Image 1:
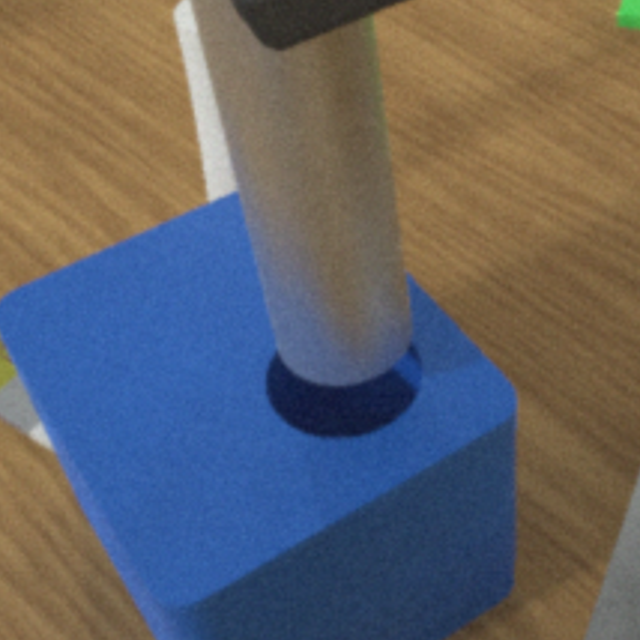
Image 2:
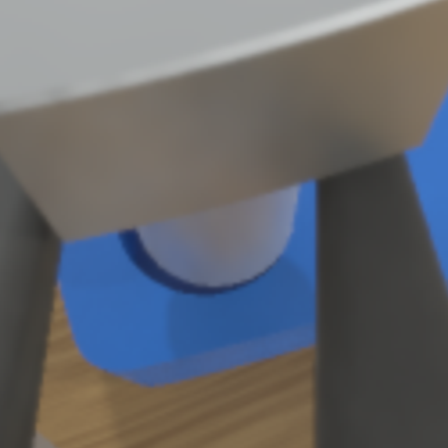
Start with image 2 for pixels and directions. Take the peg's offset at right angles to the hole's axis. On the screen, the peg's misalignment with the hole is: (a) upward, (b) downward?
(b) downward
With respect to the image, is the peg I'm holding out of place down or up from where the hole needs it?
down
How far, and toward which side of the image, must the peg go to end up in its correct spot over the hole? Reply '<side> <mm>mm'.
left 1.6mm
